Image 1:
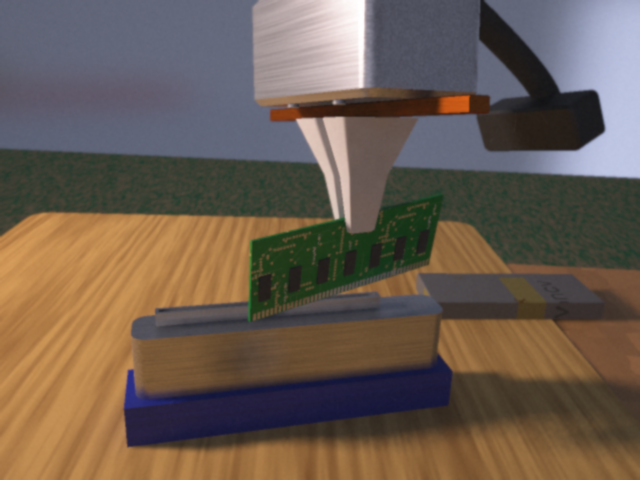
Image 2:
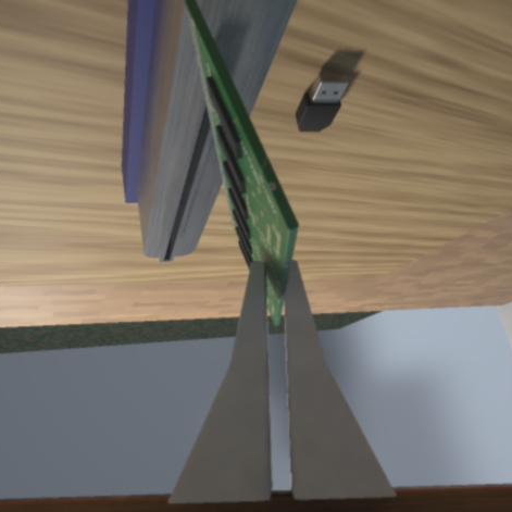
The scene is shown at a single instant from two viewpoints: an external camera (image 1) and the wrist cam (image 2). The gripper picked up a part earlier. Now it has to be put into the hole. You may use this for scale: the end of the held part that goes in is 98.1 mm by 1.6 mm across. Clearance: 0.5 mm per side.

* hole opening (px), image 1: [272, 302]
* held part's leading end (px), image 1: [346, 290]
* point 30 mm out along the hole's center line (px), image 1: [272, 239]
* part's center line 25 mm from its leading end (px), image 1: [352, 244]
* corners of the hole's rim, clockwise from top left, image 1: [162, 309], [371, 293], [373, 295], [162, 311]
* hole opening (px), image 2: [183, 202]
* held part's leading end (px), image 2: [220, 154]
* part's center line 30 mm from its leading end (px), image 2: [266, 261]
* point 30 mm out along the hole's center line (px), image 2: [197, 292]
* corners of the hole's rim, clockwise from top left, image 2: [207, 99], [218, 100], [170, 258], [164, 259]
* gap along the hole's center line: 5.0 mm
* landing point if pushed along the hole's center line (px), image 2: [217, 138]
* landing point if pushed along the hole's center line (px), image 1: [345, 300]
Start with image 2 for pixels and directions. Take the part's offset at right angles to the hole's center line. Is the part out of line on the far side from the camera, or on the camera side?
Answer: On the camera side, 31.5 mm.
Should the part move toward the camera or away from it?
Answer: away
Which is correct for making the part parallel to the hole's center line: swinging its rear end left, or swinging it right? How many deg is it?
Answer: left, 12 degrees
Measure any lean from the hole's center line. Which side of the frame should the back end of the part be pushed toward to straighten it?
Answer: Left
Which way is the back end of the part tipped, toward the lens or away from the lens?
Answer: Away from the lens
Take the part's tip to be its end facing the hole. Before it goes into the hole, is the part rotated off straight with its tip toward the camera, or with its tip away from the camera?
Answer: It's rotated with its tip toward the camera.
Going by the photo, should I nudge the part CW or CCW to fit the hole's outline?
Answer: Nudge it 19° CW.
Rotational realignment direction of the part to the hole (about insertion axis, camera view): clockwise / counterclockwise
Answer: clockwise
